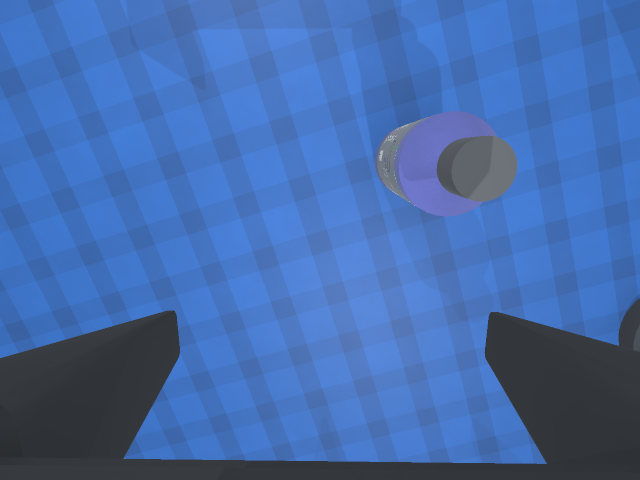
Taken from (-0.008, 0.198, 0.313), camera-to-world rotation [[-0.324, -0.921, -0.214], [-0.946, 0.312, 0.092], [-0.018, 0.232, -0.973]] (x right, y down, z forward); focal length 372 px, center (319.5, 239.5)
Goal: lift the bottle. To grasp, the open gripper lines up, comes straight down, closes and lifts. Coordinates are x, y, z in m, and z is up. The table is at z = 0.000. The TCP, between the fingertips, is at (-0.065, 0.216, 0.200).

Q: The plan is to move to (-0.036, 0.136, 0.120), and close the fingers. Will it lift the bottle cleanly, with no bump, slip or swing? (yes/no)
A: yes

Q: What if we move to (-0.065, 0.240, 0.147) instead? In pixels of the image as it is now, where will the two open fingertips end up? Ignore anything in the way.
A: (175, 296) and (389, 297)

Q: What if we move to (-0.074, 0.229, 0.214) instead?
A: (133, 393) and (471, 396)

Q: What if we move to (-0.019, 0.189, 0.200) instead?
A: (197, 177) and (539, 176)

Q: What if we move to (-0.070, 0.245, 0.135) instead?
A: (179, 297) and (379, 298)

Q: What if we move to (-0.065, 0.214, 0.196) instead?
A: (188, 325) and (488, 327)
